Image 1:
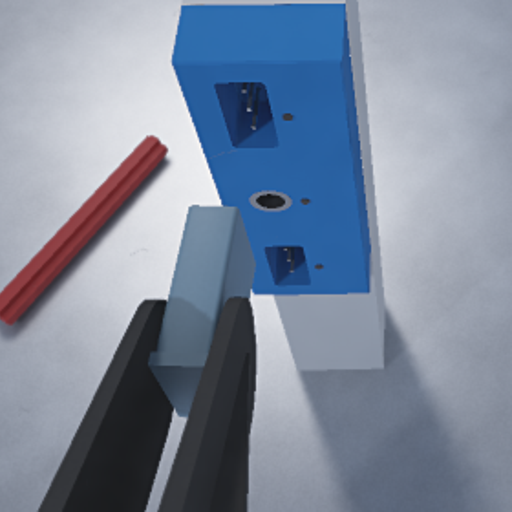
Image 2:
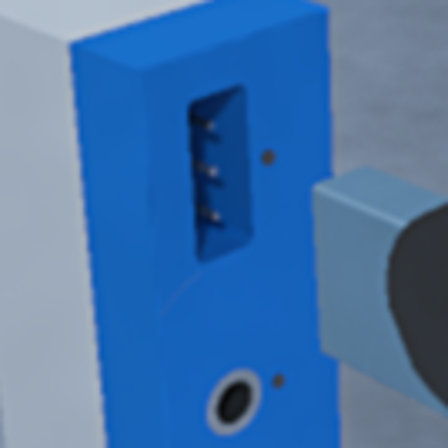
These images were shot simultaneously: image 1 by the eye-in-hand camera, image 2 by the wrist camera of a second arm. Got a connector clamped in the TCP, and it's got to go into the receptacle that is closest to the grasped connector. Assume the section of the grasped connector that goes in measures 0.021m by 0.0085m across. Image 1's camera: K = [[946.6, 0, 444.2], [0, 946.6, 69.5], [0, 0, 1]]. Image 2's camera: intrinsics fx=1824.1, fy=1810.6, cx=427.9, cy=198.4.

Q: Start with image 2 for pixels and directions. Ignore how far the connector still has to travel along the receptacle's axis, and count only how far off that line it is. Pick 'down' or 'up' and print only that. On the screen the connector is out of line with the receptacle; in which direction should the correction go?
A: up

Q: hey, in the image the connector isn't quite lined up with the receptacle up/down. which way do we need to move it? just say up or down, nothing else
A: up

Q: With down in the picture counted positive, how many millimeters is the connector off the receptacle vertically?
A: 3.3 mm

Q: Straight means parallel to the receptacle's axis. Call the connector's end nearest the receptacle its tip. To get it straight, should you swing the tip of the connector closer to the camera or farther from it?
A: closer

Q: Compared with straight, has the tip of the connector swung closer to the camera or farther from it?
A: farther
